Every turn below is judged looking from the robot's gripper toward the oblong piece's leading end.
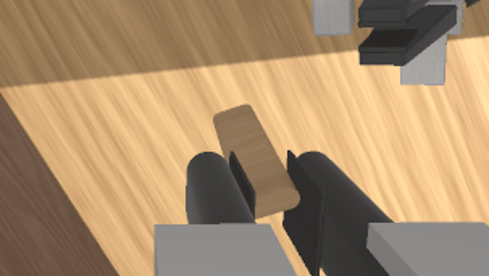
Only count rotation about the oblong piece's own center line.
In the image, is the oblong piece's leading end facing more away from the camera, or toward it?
away

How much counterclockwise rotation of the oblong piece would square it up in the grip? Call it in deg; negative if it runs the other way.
-20
